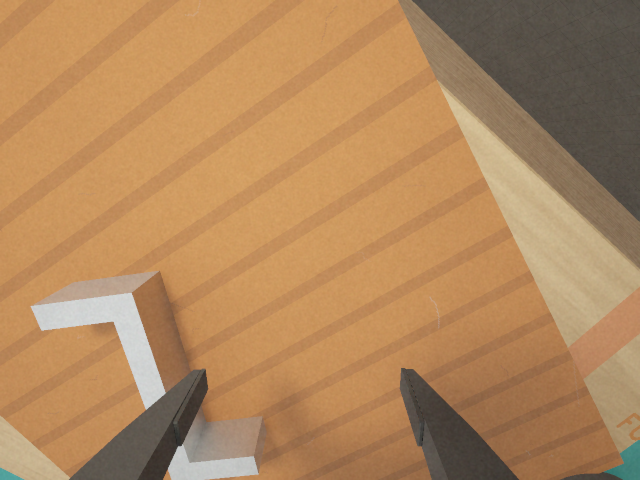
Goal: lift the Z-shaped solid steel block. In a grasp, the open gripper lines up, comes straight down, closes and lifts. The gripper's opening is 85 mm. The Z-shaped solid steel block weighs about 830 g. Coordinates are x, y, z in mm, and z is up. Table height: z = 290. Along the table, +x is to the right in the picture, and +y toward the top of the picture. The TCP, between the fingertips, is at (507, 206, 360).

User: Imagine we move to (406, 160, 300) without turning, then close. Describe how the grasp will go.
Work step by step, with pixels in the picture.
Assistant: Open fingertips: (93, 373) and (221, 372)
Their height above the table: 10 mm
Way in: clear.
The fingers overlap it by 21 mm from their tips.
Width at the pads: 16 mm
Once gripped, the pads press on it about 5° from head-on.
Weight: about 830 g
Center of mass: (166, 378), 1 mm horizontally from the middle of where it's gripped
The pads can hold that.
Answer: It's held firmly, and lifts cleanly.
